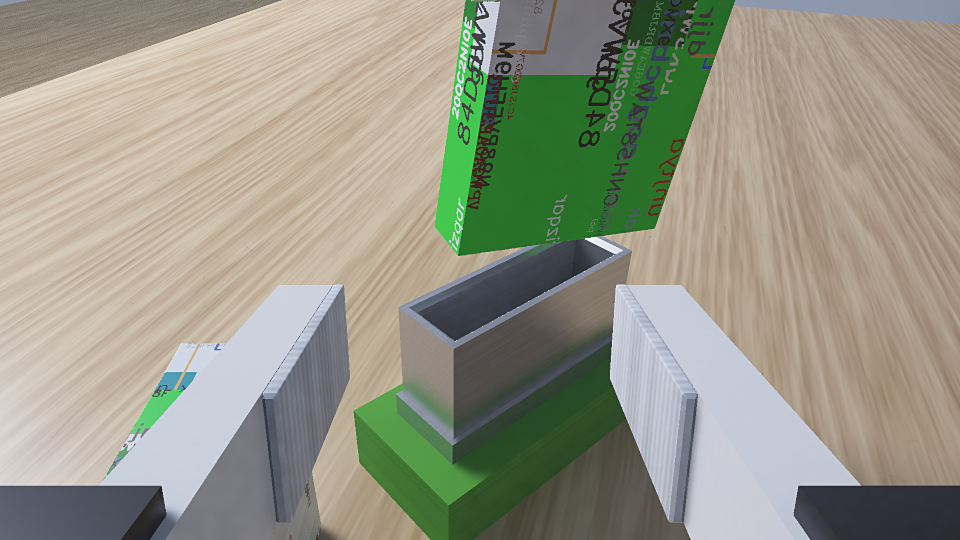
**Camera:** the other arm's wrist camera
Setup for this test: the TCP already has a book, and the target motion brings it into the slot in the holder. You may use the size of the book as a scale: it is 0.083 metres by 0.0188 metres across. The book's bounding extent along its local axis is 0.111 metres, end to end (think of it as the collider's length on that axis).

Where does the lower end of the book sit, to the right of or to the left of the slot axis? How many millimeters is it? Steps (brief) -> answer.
Leading end at (550, 228), slot at (523, 276)
Gap along the axis ≈ 20.9 mm
Pushed straight in, it lands at (545, 277)
Its miss has a component of 21.8 px to the right
Scale that way ≈ 2.67 px/mm
Offset = 21.8 / 2.67 = 8.2 mm
Final answer: Right, 8.2 mm

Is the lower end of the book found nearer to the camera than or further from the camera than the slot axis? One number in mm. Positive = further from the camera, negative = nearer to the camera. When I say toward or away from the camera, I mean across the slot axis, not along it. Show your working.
Leading end at (550, 228), slot at (523, 276)
Gap along the axis ≈ 20.9 mm
Pushed straight in, it lands at (545, 277)
Its miss has a component of 1.6 px further from the camera
Scale that way ≈ 1.47 px/mm
Offset = 1.6 / 1.47 = 1.1 mm
Final answer: 1.1

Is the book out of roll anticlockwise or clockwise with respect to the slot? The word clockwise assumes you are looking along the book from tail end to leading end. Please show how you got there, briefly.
Across its leading end, its midline runs from (446, 241) to (638, 217)
Matched to the slot, that would run from (463, 258) to (619, 204)
So it's rolled about 15° clockwise
Final answer: Clockwise

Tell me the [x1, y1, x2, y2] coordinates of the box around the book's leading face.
[435, 206, 653, 256]

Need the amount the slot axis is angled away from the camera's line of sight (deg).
56°

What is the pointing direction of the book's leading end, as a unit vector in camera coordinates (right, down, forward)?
[-0.16, 0.82, 0.54]

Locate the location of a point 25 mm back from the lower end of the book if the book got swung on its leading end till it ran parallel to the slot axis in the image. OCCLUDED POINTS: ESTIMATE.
(556, 164)
